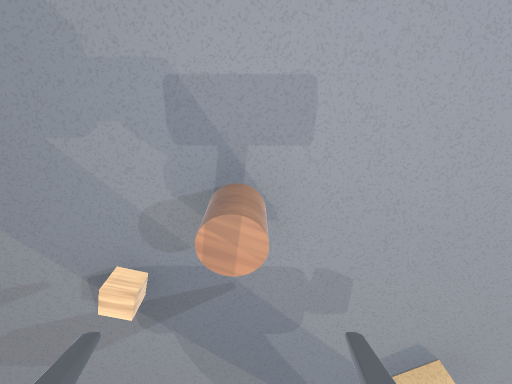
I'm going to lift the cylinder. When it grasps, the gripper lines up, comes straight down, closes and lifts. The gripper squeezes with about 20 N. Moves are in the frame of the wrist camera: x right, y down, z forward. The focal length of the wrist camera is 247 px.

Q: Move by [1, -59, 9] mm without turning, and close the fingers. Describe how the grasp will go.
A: It slips out as the fingers close.

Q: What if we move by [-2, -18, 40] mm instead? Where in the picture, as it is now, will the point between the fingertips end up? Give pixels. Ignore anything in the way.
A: [228, 267]

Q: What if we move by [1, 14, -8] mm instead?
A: [223, 379]

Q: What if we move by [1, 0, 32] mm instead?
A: [232, 302]

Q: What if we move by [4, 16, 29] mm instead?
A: [237, 332]

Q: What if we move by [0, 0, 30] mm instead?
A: [230, 303]

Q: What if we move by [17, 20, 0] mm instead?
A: [262, 378]
